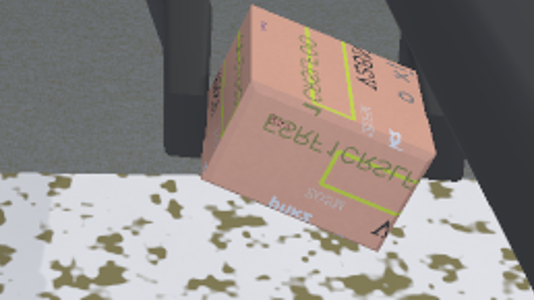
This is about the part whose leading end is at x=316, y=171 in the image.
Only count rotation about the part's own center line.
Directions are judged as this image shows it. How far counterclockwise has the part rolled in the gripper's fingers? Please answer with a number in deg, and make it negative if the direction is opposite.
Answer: -21
